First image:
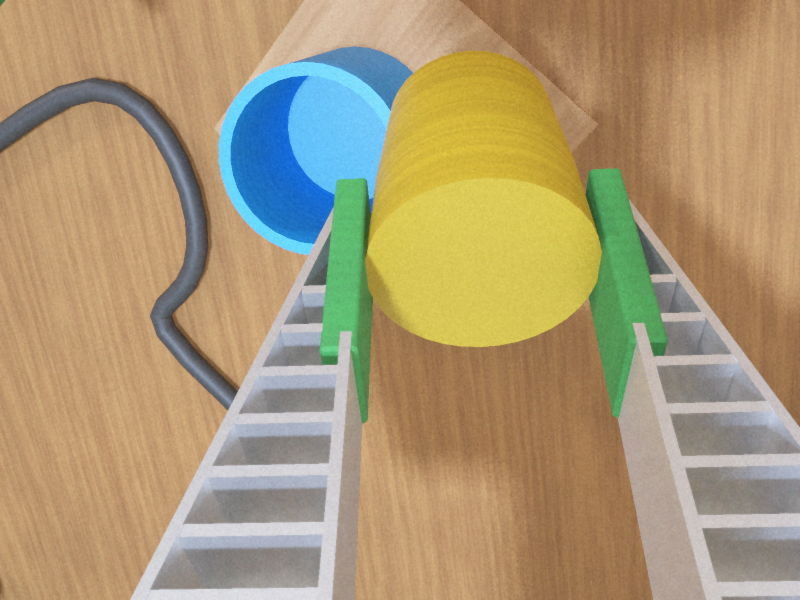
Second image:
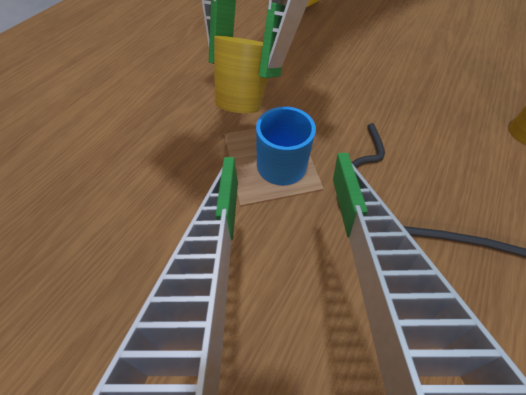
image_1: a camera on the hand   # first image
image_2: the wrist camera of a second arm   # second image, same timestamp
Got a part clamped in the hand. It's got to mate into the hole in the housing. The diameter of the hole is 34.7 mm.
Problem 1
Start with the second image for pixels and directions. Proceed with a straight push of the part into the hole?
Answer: No. Tilt the part's rear end 8° left and 26° towards the camera, pivoting on its leading end. Move the part 32.4 mm right and 12.0 mm towards the camera. Then guide it straight in.
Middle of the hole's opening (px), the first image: (310, 162)
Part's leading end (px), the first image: (469, 123)
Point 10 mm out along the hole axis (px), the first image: (296, 173)
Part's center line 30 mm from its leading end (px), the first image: (478, 231)
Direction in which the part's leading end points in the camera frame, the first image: [0.01, -0.72, 0.69]
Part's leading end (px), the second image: (238, 106)
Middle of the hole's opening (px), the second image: (285, 127)
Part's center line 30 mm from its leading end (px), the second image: (242, 57)
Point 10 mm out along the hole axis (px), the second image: (287, 115)
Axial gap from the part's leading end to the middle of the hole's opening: 7.0 mm
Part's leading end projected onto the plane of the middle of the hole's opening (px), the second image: (238, 114)
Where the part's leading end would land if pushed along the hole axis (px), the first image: (473, 117)
